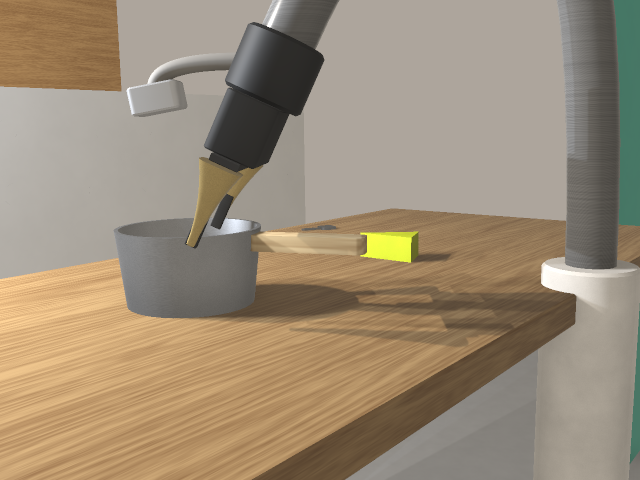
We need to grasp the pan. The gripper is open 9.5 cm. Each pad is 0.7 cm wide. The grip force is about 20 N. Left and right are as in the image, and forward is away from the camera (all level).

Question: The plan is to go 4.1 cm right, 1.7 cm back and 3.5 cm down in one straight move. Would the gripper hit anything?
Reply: Yes.
